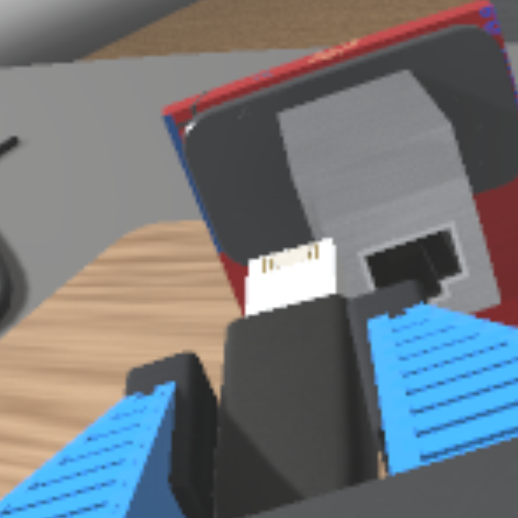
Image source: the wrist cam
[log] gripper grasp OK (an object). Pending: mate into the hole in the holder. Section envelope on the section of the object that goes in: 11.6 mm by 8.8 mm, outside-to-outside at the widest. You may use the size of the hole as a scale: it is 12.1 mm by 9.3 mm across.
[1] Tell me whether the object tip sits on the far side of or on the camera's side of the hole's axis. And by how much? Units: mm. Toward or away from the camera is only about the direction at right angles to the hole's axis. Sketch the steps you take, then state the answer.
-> Tip at (298, 267), hole at (414, 264)
Gap along the axis ≈ 2.4 mm
Pushed straight in, it lands at (296, 260)
Its miss has a component of 39.6 px towards the camera
Scale that way ≈ 6.73 px/mm
Offset = 39.6 / 6.73 = 5.9 mm
Final answer: Camera's side, 5.9 mm
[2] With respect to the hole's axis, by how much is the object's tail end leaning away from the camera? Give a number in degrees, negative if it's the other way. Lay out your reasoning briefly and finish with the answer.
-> Tip at (298, 267)
30 mm back along its center line: (298, 426)
If it were straight, that would be at (320, 380)
The difference has a component of 41.5 px away from the camera
At about 7.89 px/mm, that's 41.5 / 7.89 = 5.3 mm
Its tail end leans asin(5.3 / 30) = 10° that way, so its tip points towards the camera
Final answer: +10
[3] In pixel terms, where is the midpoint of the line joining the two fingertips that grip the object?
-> (284, 362)
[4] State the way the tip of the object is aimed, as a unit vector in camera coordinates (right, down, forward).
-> [0.05, -0.65, 0.76]
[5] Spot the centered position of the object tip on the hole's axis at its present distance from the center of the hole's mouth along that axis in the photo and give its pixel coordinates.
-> (417, 271)
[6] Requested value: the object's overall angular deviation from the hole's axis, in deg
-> 13 degrees
